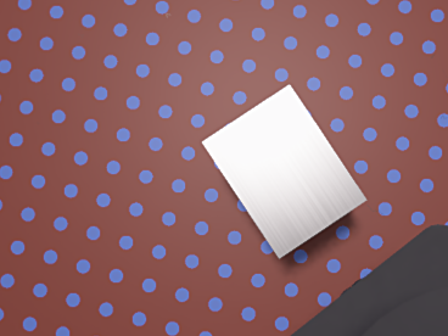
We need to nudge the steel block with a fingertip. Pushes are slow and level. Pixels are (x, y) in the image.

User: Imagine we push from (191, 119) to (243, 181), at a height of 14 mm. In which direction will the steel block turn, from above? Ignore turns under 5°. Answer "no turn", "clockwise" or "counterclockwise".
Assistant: counterclockwise
